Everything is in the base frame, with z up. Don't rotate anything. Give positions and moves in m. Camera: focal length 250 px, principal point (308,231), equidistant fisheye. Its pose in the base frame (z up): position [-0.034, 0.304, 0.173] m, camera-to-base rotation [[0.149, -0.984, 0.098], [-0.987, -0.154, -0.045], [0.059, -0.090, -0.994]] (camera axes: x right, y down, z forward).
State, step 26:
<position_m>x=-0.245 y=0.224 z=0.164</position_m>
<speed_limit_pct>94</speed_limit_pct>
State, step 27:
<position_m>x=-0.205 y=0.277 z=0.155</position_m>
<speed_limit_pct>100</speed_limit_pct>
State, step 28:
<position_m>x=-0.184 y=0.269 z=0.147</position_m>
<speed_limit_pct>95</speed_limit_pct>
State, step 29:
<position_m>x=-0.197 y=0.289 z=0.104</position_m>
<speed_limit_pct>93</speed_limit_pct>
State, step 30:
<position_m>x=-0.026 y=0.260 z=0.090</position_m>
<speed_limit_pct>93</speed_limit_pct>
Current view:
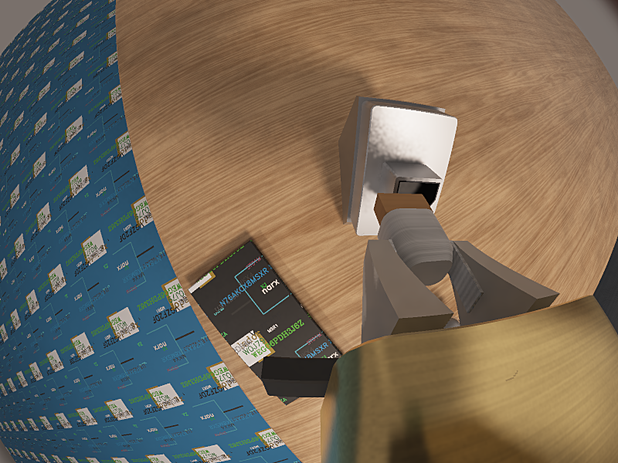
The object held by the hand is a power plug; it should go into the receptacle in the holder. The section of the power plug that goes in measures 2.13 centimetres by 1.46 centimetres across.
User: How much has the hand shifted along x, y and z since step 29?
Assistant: x=0.171 y=-0.029 z=-0.014
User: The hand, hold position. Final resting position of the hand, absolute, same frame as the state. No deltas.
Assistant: x=-0.026 y=0.260 z=0.090
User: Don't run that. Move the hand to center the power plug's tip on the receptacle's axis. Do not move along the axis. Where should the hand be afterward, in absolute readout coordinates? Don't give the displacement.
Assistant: x=-0.023 y=0.246 z=0.090
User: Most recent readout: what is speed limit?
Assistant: 93%
